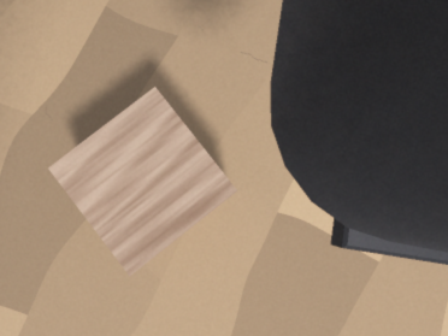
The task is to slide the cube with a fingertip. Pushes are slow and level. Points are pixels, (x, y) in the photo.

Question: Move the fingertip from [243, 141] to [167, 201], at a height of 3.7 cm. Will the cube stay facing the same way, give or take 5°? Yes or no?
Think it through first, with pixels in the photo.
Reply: In the photo, it goes mostly left.
The center of mass is at [151, 183].
The push's line passes below the center of mass.
Pushing left, below the center of mass, turns it clockwise.
Answer: No
